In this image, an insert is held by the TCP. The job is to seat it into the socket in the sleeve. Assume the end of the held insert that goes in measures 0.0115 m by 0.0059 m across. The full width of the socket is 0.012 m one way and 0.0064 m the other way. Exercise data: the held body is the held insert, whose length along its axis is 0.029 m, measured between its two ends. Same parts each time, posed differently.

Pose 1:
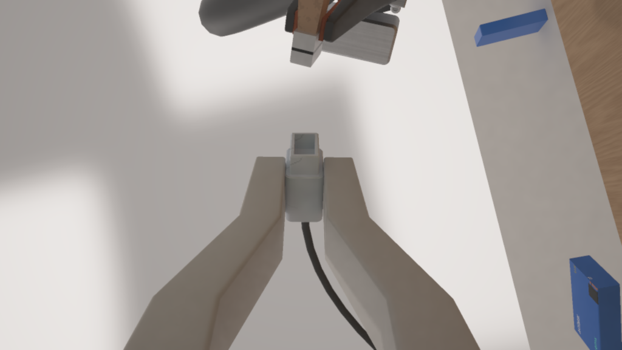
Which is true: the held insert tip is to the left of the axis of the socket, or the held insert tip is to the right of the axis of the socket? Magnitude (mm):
right, 0.1 mm

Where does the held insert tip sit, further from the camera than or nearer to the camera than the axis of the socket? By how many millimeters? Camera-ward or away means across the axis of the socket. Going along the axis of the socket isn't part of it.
further, 1.5 mm

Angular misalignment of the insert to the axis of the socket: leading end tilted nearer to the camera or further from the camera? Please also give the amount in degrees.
0°

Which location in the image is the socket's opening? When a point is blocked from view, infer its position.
[304, 143]

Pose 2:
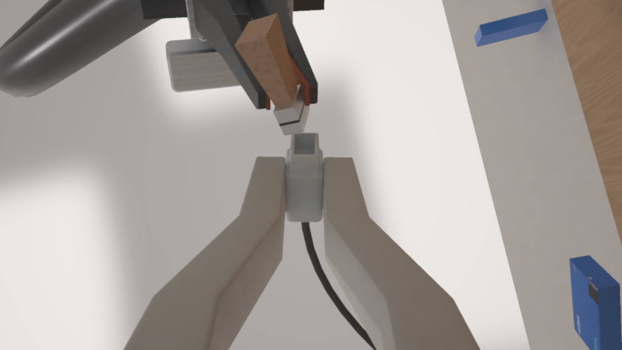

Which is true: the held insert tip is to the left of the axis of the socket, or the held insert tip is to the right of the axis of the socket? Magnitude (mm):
left, 2.0 mm

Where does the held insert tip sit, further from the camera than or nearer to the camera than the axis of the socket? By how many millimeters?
nearer, 3.5 mm

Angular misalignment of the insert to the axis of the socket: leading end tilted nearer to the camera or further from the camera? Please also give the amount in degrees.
further, 5°

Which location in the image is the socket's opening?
[304, 143]

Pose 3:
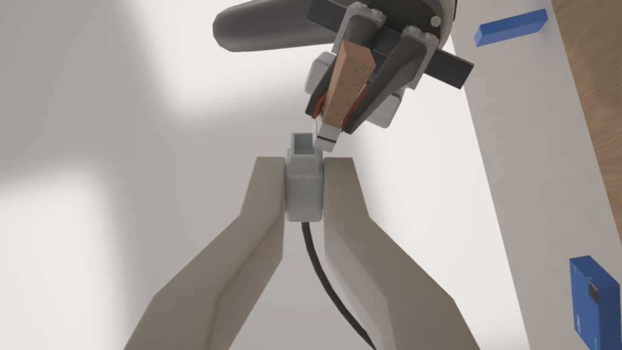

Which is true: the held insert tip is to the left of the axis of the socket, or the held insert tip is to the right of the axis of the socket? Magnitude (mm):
right, 5.0 mm

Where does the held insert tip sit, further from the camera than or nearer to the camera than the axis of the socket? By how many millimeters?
further, 0.1 mm

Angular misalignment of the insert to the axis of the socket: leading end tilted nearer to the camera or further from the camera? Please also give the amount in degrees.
nearer, 1°

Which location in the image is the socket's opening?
[304, 143]

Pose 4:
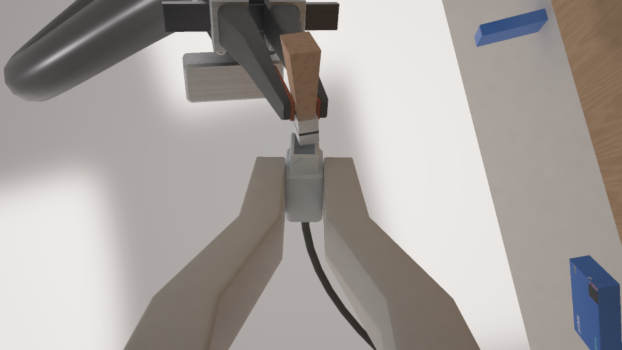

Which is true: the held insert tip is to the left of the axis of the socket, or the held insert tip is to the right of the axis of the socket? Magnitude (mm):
right, 0.1 mm

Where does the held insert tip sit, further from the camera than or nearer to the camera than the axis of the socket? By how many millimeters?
further, 1.6 mm

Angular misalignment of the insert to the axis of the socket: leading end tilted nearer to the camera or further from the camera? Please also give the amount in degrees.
further, 4°

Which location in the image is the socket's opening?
[304, 143]

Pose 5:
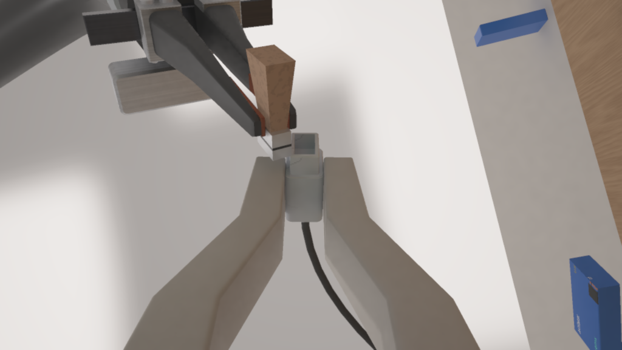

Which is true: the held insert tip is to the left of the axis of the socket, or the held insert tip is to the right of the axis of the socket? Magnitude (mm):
left, 9.1 mm

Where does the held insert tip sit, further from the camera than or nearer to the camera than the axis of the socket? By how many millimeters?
nearer, 3.5 mm

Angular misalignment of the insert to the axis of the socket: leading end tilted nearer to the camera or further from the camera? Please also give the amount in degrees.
0°

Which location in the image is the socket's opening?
[304, 143]

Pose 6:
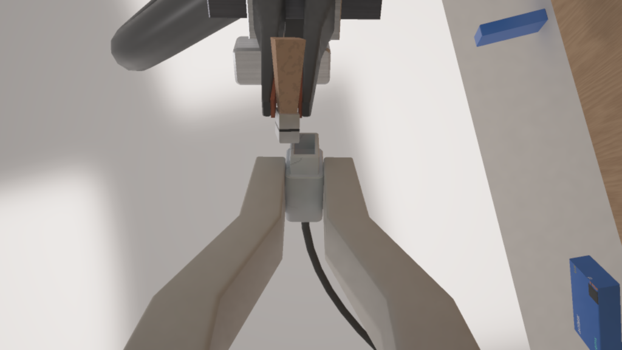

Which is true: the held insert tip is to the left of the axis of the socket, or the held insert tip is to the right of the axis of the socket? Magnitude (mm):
left, 5.4 mm

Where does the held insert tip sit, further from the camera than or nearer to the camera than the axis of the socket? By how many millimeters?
further, 0.2 mm

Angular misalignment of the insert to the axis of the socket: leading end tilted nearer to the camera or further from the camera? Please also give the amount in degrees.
nearer, 15°

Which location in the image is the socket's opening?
[304, 143]

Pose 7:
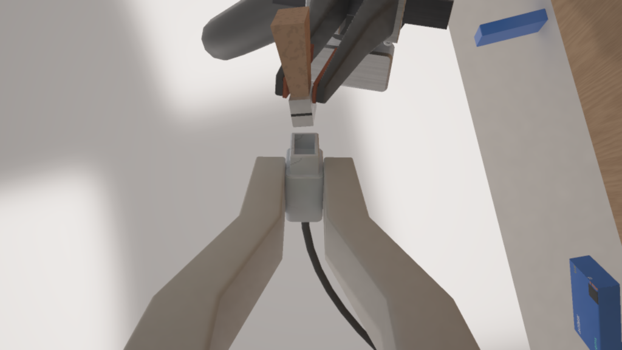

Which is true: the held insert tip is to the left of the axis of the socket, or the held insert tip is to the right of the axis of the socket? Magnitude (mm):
right, 0.2 mm

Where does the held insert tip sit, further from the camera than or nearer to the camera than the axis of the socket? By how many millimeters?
nearer, 1.5 mm

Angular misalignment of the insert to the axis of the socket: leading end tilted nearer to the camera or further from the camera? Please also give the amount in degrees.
further, 1°

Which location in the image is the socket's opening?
[304, 143]

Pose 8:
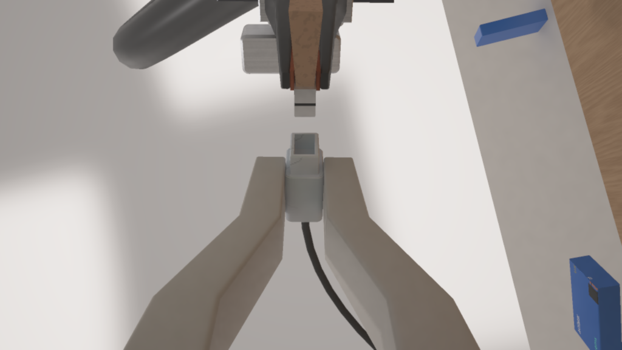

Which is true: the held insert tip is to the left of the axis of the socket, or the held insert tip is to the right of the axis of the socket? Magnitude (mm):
0.0 mm

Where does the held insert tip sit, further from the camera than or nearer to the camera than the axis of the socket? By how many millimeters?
0.0 mm

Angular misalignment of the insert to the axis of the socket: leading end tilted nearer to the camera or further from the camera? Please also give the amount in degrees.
0°

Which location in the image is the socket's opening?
[304, 143]
